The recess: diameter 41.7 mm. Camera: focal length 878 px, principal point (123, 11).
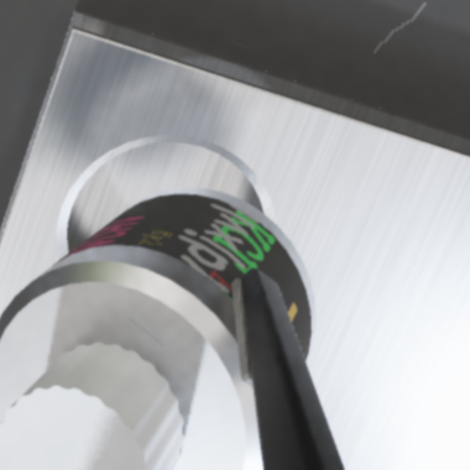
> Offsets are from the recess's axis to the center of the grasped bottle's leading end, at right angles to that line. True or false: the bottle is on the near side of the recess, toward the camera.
True
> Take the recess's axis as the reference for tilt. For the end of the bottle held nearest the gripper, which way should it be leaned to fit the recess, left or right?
right
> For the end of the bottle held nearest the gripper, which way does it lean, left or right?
left
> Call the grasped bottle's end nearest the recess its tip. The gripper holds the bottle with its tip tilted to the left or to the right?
The tip is tilted to the right.
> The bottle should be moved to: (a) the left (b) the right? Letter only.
a
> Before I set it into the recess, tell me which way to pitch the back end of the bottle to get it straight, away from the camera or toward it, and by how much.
Away from the camera by 14°
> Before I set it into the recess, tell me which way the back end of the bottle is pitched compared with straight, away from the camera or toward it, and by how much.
Toward the camera by 14°
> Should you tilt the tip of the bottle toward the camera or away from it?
toward
